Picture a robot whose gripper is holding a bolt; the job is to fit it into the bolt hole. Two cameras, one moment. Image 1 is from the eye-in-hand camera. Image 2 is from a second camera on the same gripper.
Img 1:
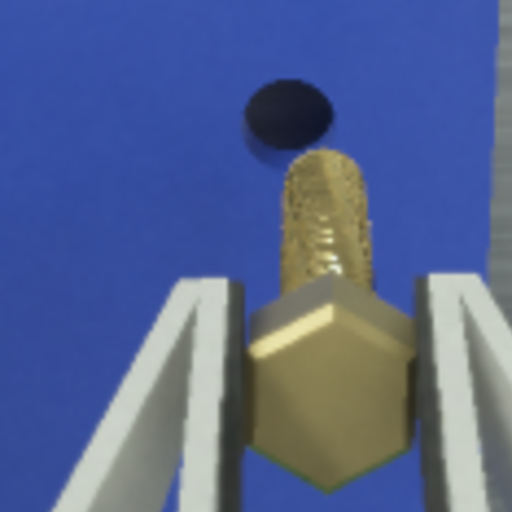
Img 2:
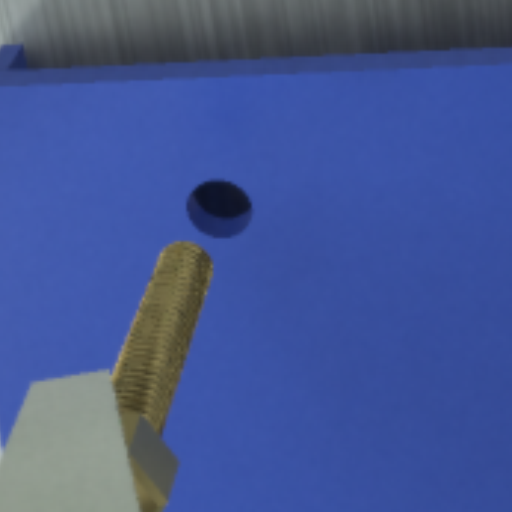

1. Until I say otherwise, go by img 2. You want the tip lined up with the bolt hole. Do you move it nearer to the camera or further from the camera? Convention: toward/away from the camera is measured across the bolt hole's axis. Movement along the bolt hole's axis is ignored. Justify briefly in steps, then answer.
Img 2: tip at (186, 264), bolt hole at (219, 209)
Img 1: tip at (324, 187), bolt hole at (288, 125)
Let g be the gap along the axis, d the offset away from img 2's camera, and s the offset to the right in img 2
s ≈ -2.0 mm
In img 2 it looks 6.3 mm out along the axis: 0.5 g + 0.86 d + 0.01 s = 6.3
In img 1 it looks 2.7 mm across the axis (right is positive): -0.95 d - 0.32 s = 2.7
Solving: g = 16.4 mm, d = -2.2 mm
=> Further
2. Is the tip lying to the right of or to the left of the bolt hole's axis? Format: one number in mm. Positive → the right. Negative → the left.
-2.0
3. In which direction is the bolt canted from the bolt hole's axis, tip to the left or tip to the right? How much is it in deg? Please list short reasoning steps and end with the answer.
Tip at (186, 264)
20 mm back along its center line: (144, 381)
If it were straight, that would be at (154, 382)
The difference has a component of 9.8 px to the left
At about 11.14 px/mm, that's 9.8 / 11.14 = 0.9 mm
Its rear end leans asin(0.9 / 20) = 3° that way, so its tip points to the right
=> 3° right
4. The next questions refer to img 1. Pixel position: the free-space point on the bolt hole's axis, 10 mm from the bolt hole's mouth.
(287, 170)
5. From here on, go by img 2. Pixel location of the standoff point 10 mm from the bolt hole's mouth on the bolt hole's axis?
(208, 255)
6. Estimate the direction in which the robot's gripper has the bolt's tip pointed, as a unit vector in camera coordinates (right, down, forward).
[0.25, -0.37, 0.89]
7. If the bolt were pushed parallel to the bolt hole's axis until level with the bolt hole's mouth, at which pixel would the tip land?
(206, 188)
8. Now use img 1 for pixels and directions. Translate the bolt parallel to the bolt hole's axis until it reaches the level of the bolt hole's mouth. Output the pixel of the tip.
(323, 112)
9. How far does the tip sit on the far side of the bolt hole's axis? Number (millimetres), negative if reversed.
-1.1
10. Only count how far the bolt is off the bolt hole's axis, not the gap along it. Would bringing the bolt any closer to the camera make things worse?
Yes
